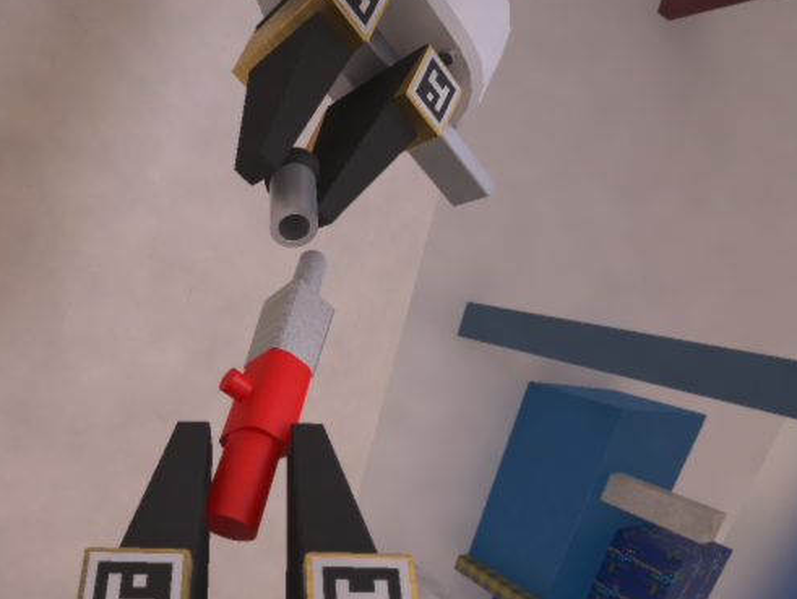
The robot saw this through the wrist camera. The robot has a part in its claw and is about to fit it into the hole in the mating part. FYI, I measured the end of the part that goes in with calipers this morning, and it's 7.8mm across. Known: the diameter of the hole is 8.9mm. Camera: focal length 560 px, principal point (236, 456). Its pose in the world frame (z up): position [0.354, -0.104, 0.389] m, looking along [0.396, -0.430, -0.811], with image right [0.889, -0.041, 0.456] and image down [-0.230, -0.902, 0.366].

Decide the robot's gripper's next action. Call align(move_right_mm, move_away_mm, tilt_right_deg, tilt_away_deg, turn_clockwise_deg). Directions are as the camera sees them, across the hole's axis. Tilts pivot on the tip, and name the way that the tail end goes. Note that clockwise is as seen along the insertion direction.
align(-5.0, -3.0, 14, 3, 0)
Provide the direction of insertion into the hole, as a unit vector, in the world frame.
[0.41, 0.59, -0.69]
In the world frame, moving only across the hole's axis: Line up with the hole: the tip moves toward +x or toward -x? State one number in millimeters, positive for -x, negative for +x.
5.3
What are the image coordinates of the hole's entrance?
(293, 228)
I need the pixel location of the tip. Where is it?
(313, 261)
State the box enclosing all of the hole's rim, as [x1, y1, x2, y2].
[278, 214, 309, 241]
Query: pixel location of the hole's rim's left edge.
(278, 229)
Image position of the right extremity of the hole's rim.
(309, 226)
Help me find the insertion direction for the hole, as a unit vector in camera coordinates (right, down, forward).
[0.03, -0.88, 0.47]
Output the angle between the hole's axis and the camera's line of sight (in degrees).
40°
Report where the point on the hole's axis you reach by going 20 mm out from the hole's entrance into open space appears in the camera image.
(295, 280)
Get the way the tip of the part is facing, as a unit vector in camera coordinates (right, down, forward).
[0.28, -0.84, 0.47]
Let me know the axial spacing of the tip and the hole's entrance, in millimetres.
10.2 mm
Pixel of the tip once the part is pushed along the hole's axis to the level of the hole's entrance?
(312, 235)
